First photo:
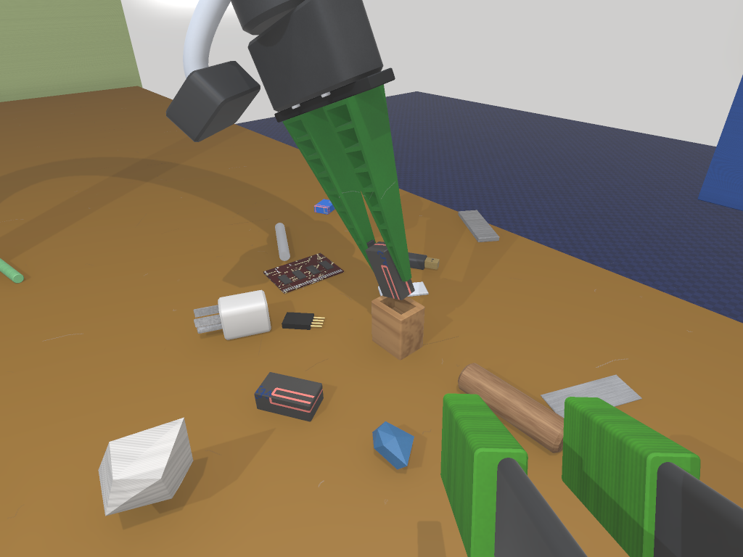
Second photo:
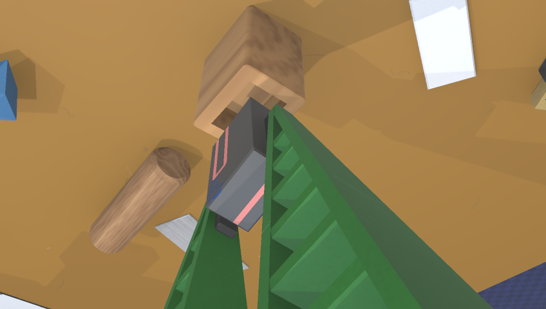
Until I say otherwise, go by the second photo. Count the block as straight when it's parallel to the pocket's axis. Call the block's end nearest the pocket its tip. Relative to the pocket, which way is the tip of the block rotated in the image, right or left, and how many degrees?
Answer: Left, 2 degrees
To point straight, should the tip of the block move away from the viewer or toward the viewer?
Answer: toward
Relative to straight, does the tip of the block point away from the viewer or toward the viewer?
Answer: away
